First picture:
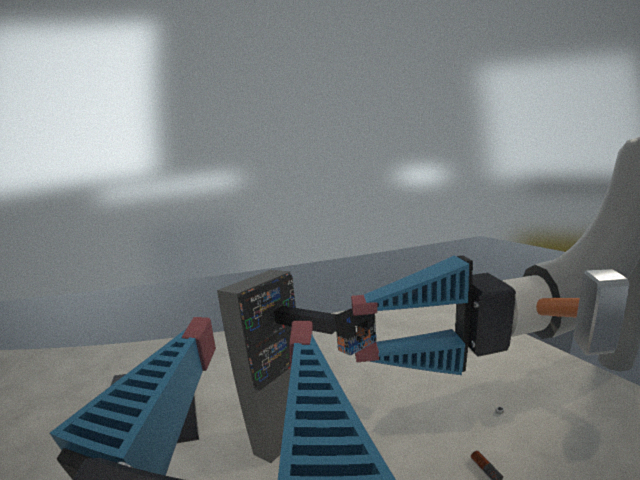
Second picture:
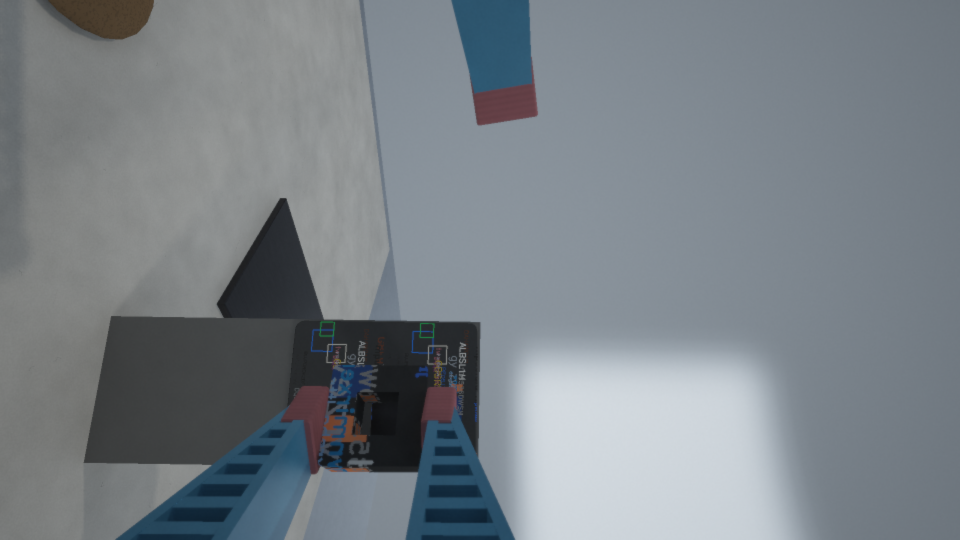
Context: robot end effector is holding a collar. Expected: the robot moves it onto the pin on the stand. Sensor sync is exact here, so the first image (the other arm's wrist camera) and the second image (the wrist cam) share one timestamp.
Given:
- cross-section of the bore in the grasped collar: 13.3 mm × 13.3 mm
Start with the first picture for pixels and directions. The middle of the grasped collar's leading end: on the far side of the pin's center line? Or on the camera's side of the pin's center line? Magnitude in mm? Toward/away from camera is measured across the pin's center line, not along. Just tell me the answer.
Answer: camera's side, 1.2 mm
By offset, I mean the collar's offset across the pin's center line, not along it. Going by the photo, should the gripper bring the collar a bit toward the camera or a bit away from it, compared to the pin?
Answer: A bit away from the camera, 1.2 mm.
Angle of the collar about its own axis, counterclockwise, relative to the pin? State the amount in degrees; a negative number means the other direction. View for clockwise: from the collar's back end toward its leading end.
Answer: 1
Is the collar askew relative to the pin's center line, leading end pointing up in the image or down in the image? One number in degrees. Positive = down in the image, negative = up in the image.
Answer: -7
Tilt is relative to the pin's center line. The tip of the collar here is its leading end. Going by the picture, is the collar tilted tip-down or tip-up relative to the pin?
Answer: tip-up
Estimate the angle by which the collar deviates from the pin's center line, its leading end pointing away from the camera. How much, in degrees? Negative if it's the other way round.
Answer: 17
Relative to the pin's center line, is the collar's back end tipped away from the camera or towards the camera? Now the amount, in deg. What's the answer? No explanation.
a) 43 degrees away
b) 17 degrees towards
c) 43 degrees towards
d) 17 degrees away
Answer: b
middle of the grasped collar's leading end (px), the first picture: (350, 326)
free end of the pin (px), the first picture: (335, 324)
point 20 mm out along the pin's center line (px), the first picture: (357, 327)
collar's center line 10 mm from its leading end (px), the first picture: (359, 330)
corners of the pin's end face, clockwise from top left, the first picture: (330, 320), (338, 314), (339, 328), (331, 334)
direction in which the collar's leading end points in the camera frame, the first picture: [-0.64, -0.05, 0.77]
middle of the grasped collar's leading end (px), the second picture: (382, 422)
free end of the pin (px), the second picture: (388, 421)
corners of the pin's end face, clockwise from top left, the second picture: (372, 403), (407, 403), (405, 440), (369, 439)
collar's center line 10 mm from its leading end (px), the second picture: (377, 415)
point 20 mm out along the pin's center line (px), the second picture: (377, 427)
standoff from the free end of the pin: 14.8 mm
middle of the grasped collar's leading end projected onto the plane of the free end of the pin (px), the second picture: (390, 418)
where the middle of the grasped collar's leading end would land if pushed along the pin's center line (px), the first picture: (334, 324)
